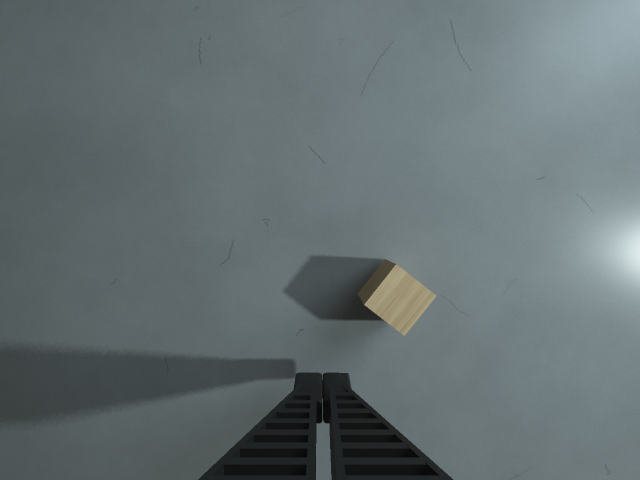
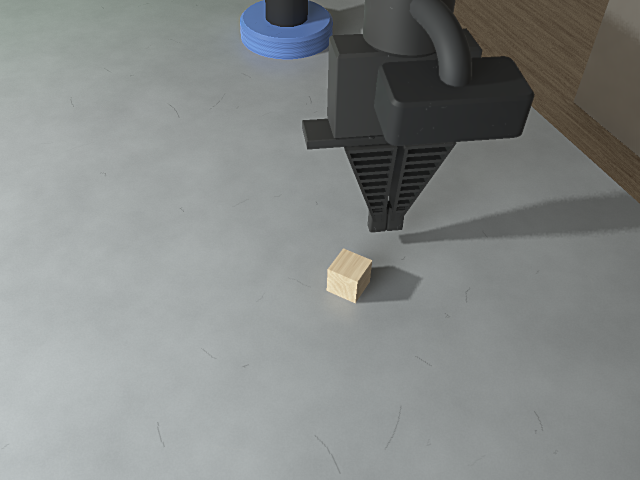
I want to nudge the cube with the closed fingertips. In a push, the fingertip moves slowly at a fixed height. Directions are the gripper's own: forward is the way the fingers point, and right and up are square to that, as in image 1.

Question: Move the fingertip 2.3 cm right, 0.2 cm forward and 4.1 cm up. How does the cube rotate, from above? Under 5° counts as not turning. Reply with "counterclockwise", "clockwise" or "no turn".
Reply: clockwise

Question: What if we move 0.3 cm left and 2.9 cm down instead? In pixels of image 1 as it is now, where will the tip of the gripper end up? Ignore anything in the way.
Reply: (314, 447)

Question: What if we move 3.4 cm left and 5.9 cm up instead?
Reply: (237, 243)

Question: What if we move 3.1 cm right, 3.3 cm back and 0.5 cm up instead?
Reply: (421, 426)

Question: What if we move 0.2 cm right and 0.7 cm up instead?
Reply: (327, 367)

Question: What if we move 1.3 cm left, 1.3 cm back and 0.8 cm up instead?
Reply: (287, 382)
